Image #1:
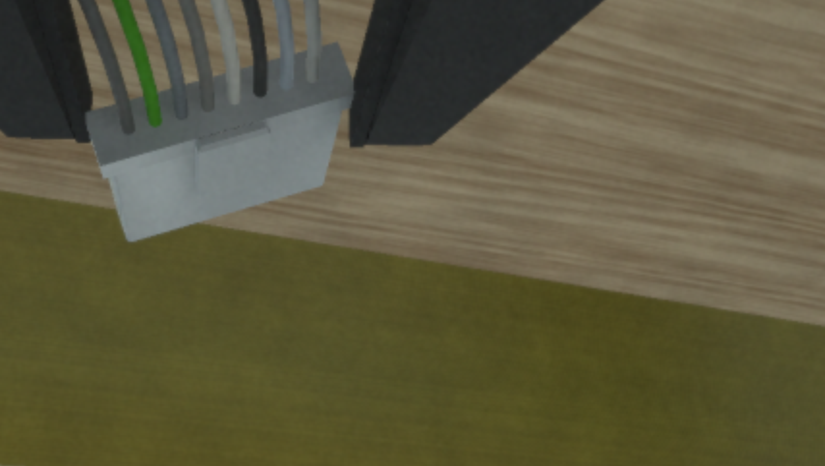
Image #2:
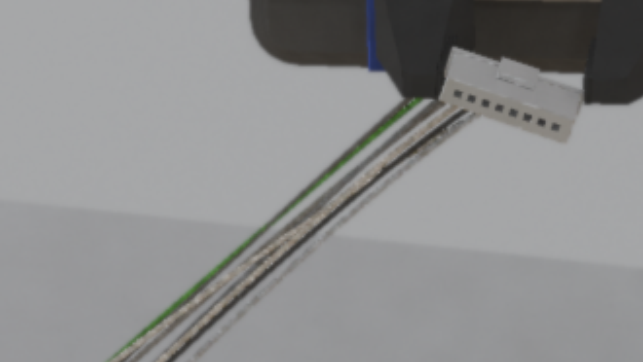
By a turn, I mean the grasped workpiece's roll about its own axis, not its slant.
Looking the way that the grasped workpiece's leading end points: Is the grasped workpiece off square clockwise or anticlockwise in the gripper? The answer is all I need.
Anticlockwise
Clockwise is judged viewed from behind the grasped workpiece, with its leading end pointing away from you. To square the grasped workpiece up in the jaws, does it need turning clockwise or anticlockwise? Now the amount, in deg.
Clockwise, 19°
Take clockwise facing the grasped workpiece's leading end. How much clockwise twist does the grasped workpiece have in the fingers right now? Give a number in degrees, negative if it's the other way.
+19
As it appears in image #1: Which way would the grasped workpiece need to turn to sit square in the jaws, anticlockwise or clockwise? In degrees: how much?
Clockwise, 19°
